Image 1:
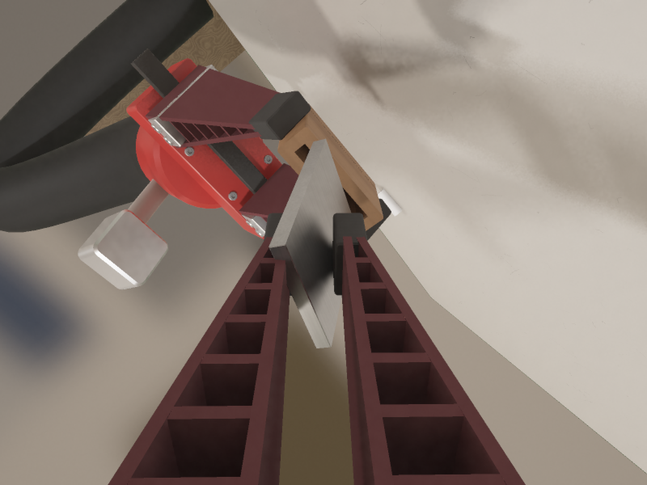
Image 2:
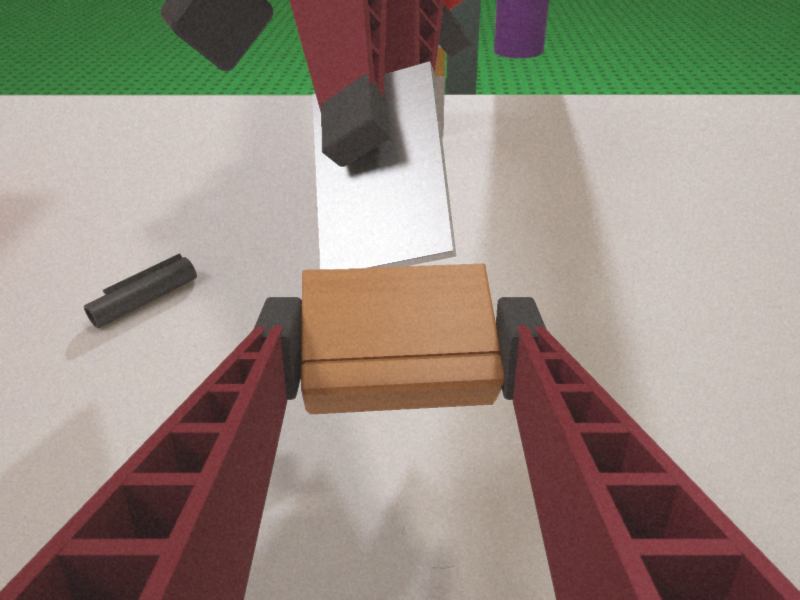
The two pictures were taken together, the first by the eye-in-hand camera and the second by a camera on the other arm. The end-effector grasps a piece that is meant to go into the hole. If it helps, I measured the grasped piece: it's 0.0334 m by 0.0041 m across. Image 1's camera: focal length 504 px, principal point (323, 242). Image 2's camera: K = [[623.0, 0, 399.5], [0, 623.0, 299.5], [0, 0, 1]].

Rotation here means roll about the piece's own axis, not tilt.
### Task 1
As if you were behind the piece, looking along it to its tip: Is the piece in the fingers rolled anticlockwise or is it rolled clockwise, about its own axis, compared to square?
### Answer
Anticlockwise
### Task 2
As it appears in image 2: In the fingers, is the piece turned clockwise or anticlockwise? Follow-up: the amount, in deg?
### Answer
Clockwise, 19°
